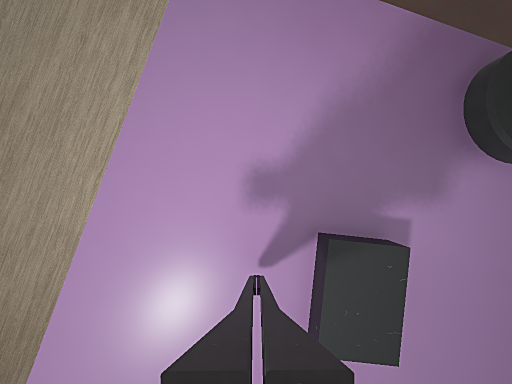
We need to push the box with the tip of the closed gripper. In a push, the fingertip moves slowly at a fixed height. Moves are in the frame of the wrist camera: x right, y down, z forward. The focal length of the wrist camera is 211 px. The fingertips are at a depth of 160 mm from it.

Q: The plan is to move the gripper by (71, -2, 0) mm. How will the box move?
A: It slides, and turns clockwise by about 20° (seen from above).
